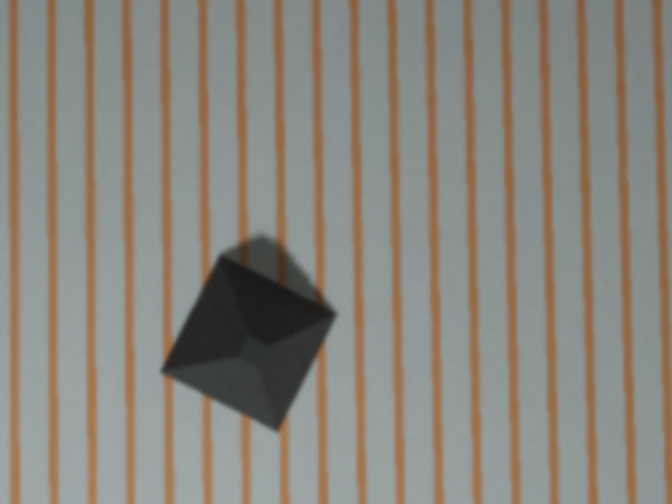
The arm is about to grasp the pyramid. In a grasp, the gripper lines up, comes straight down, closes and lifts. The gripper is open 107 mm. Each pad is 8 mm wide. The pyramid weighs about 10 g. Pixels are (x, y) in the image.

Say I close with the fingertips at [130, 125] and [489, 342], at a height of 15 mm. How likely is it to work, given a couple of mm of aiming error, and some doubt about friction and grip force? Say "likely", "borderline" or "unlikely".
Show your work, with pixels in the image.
Way in: clear.
Between the pads: nothing. They close 21 mm to the side of it.
Answer: unlikely
